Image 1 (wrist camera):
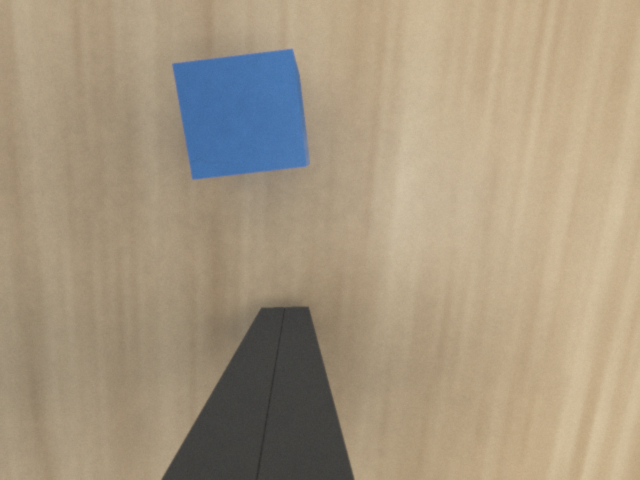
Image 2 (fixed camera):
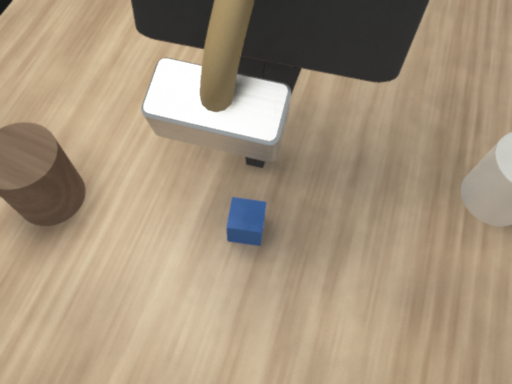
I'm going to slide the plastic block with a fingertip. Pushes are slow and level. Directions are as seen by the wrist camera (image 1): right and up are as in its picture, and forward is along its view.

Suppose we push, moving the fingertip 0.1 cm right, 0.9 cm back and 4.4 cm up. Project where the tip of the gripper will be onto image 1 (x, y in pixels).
[287, 152]

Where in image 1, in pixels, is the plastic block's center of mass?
[251, 121]

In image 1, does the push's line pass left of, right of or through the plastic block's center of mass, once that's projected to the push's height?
Right of it

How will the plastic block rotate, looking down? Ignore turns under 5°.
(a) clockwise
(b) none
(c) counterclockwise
c
